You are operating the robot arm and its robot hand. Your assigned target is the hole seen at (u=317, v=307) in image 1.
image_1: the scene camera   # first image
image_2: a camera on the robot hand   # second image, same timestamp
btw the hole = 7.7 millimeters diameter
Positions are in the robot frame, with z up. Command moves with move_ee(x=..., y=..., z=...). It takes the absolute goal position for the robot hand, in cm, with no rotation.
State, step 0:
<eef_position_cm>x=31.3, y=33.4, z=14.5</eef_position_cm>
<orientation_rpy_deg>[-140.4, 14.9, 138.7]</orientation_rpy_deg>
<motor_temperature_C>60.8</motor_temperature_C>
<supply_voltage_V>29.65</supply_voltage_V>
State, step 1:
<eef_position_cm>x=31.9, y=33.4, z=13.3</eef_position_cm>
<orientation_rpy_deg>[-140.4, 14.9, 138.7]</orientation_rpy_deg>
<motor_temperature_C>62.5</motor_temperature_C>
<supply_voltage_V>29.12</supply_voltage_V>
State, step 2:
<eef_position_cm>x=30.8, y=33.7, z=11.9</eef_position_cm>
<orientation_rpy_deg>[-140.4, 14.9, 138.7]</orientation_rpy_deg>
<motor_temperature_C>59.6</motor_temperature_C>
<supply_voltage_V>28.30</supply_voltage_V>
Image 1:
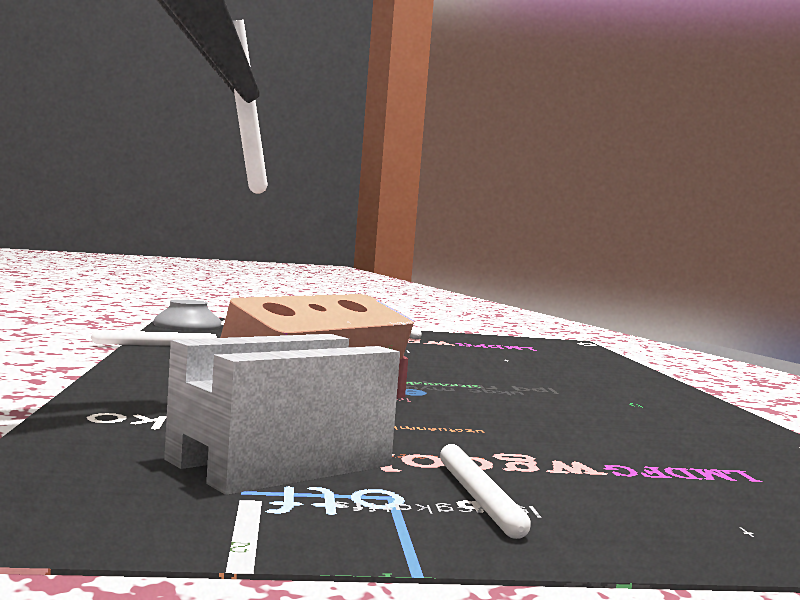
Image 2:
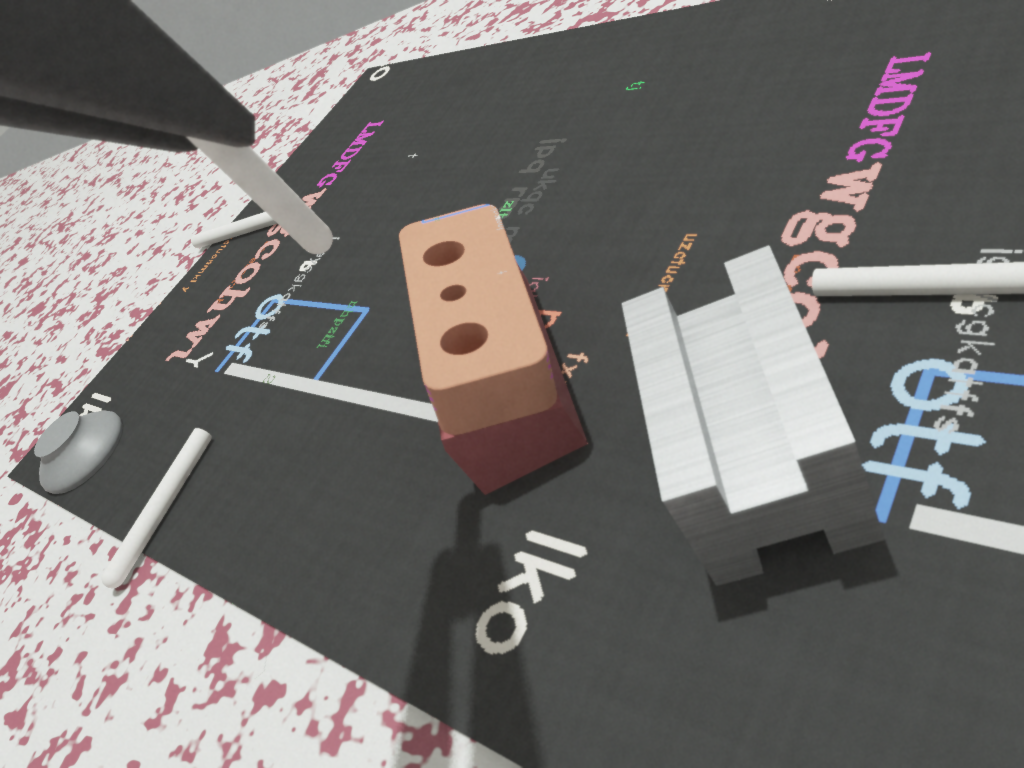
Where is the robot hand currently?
x=30.8, y=33.7, z=11.9

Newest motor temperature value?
59.6 C

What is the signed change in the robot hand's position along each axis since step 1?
x=-1.1, y=0.3, z=-1.4
